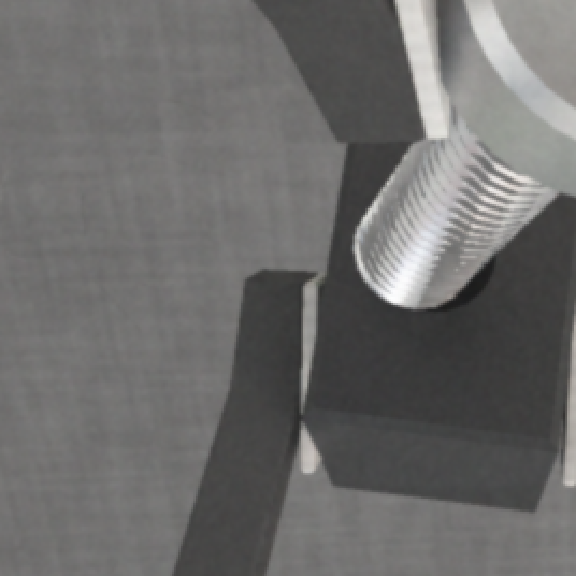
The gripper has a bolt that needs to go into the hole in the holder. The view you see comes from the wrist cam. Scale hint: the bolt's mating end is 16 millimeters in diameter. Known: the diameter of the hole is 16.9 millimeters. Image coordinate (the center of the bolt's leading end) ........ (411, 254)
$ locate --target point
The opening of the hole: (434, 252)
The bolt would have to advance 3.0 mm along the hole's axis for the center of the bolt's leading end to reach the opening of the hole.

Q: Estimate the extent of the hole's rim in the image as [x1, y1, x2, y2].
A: [371, 193, 496, 312]

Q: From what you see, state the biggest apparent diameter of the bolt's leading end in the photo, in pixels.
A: 110 px

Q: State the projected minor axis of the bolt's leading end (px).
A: 99 px

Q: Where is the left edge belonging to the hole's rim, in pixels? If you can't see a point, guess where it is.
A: (371, 254)

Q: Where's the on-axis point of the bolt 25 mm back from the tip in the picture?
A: (465, 189)

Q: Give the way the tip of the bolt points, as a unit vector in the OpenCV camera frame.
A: [-0.37, 0.19, 0.91]

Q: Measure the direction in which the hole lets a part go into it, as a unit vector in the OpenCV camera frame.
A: [-0.10, 0.21, 0.97]

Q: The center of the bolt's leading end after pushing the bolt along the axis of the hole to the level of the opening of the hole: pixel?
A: (411, 261)

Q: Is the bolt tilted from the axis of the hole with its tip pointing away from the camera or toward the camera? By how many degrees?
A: away, 2°

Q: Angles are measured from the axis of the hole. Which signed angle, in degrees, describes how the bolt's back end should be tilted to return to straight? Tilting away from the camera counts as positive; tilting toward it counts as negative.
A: +2°

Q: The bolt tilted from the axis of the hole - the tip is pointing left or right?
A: left

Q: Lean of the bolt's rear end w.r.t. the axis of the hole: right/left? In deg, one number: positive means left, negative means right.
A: -16

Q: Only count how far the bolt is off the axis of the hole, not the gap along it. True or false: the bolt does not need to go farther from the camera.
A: False

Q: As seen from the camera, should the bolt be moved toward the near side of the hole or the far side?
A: far

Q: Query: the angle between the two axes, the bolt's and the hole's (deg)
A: 16°
